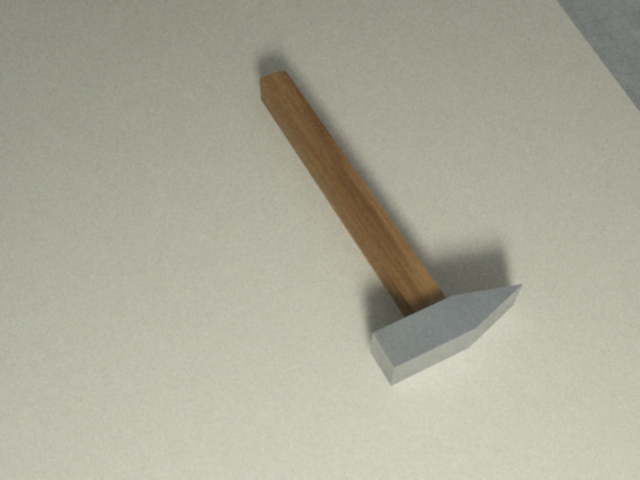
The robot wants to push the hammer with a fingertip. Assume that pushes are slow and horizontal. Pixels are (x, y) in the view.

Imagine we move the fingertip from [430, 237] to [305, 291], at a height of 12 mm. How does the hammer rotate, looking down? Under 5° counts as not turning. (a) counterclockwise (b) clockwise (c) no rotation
a
